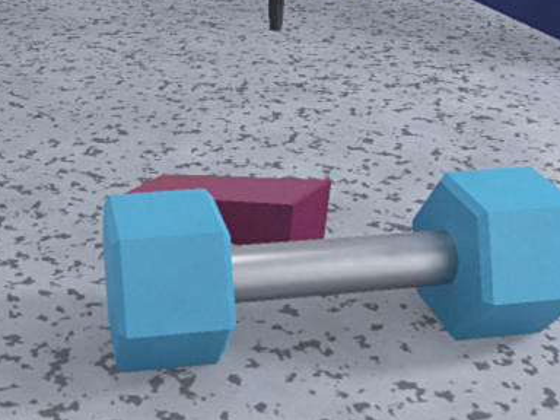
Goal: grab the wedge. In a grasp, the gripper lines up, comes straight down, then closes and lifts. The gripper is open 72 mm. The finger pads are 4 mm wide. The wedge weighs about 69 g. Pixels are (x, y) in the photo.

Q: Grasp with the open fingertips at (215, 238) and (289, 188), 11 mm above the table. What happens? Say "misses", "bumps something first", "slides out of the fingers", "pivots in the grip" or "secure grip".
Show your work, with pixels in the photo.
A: Way in: clear.
The fingers overlap it by 15 mm from their tips.
Width at the pads: 35 mm
Once gripped, the pads press on it head-on.
Weight: about 69 g
Center of mass: (243, 207), 7 mm horizontally from the middle of where it's gripped
The pads can hold that.
Answer: secure grip
